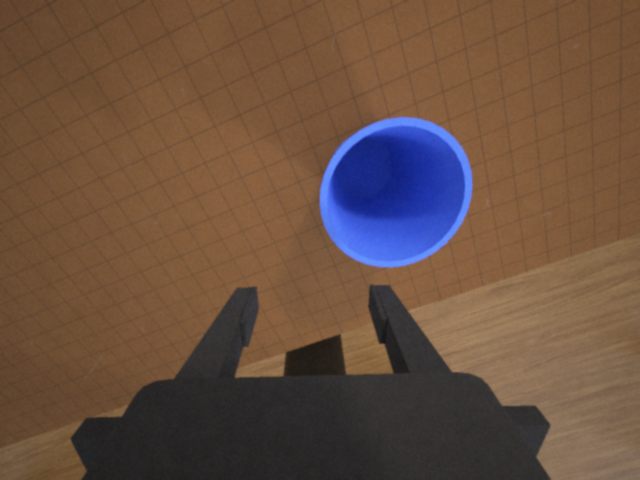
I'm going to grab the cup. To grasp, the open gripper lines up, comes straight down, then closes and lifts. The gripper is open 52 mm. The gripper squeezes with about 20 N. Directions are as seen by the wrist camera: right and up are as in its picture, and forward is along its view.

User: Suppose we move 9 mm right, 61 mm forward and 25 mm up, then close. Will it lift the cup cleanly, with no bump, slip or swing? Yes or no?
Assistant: No

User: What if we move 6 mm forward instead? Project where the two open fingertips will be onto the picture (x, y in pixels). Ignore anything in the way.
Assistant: (260, 295) and (366, 293)

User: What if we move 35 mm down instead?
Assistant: (258, 373) and (368, 370)
